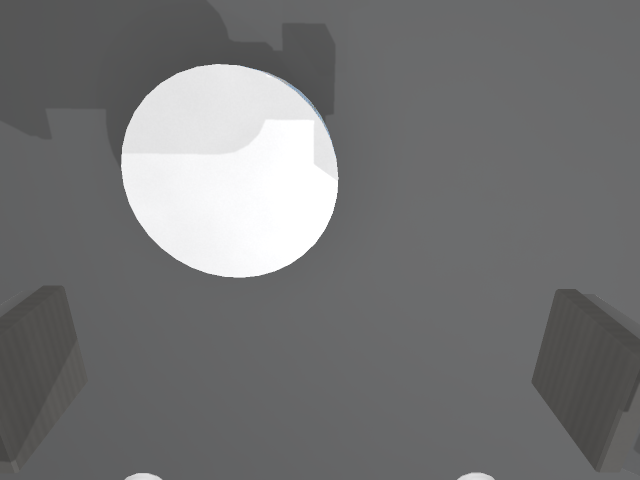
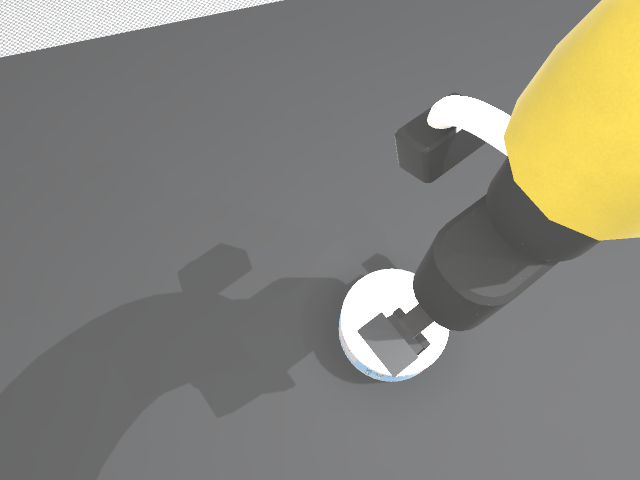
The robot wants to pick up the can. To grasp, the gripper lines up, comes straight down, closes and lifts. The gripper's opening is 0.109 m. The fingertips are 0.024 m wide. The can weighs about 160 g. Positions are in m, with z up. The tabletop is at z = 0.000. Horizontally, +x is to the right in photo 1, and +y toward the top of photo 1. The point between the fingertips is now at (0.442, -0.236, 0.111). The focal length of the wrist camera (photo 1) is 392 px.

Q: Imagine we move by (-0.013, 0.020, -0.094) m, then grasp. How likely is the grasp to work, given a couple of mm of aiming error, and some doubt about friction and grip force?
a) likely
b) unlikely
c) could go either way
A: b
